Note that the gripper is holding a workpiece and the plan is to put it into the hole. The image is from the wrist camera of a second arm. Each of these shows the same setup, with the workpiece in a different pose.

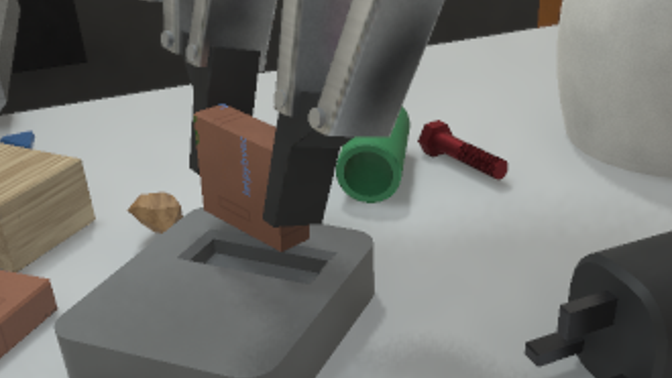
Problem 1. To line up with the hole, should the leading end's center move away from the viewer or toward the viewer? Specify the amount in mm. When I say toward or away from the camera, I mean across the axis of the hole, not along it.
Toward, 7.7 mm
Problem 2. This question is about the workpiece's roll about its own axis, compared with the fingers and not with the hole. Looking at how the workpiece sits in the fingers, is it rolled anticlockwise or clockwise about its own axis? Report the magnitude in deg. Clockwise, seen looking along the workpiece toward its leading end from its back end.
Anticlockwise, 10 degrees
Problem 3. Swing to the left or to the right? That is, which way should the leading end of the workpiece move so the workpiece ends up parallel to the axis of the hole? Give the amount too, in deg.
Right, 2 degrees
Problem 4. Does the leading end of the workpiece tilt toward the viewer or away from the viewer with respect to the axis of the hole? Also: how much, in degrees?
Away, 1 degree
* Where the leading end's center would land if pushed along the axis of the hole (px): (257, 241)
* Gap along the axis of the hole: 5.0 mm

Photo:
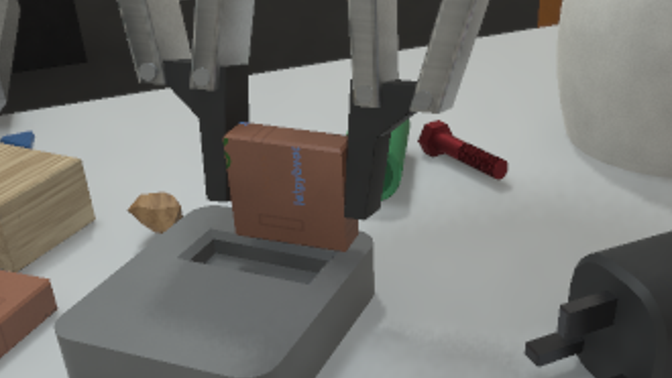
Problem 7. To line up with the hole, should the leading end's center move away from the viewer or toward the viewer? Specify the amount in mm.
Toward, 3.1 mm
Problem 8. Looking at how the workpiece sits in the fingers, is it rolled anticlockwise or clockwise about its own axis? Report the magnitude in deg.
Clockwise, 2 degrees
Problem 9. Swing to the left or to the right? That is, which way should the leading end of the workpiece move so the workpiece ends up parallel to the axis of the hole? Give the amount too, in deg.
0 degrees
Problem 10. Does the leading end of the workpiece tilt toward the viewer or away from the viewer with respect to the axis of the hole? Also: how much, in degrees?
0 degrees
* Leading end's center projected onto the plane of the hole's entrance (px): (298, 246)
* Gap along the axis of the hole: 3.2 mm

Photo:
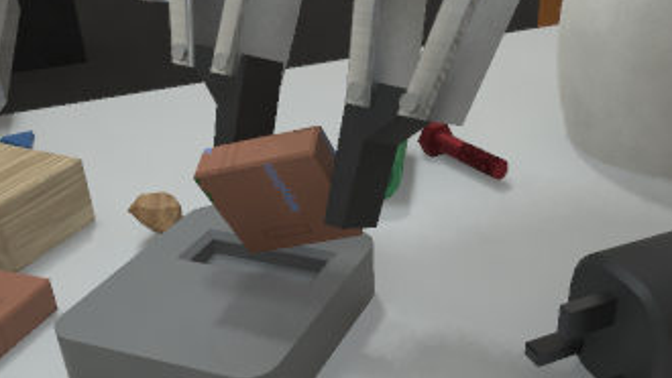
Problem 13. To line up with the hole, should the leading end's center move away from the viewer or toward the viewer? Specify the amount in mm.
Away, 6.6 mm
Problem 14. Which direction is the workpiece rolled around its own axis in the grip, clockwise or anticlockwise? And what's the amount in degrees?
Anticlockwise, 25 degrees
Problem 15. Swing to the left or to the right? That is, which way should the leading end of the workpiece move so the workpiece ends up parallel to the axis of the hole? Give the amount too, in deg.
Left, 23 degrees
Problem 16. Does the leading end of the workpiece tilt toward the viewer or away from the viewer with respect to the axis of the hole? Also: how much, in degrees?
Away, 13 degrees
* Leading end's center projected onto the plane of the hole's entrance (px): (312, 262)
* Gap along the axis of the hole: 9.7 mm
